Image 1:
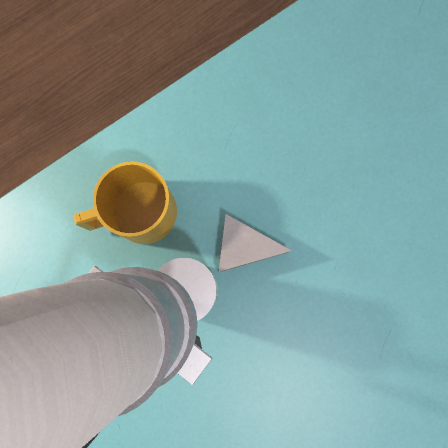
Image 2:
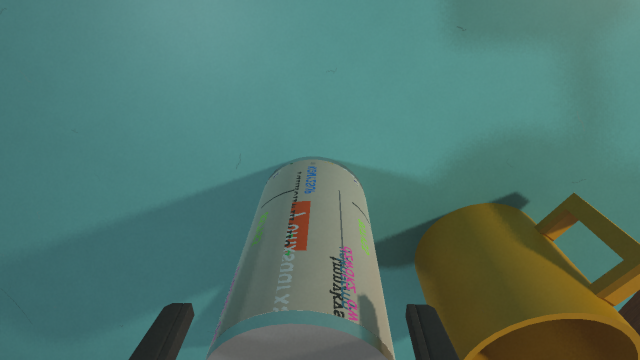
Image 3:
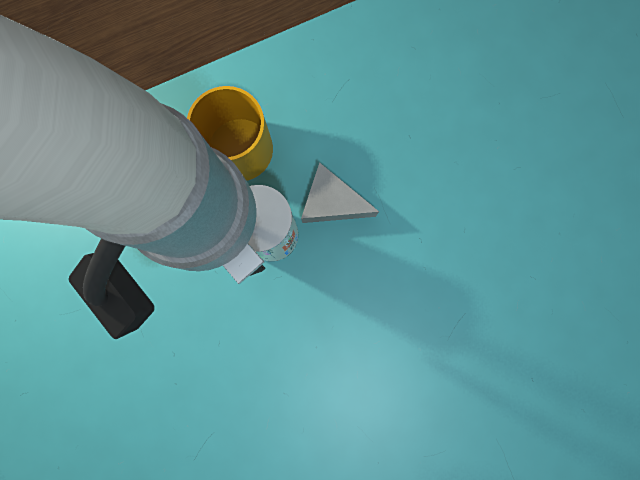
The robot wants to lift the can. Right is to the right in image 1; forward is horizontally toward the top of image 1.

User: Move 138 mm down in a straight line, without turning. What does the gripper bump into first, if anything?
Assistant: The table
